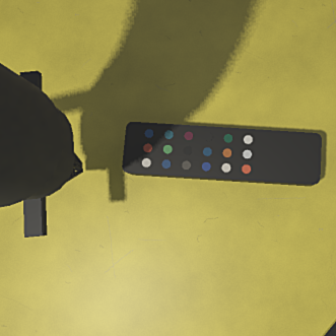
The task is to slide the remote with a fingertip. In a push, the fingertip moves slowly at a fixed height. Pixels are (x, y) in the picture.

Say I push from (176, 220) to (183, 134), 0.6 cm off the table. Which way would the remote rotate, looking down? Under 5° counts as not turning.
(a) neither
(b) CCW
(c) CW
c
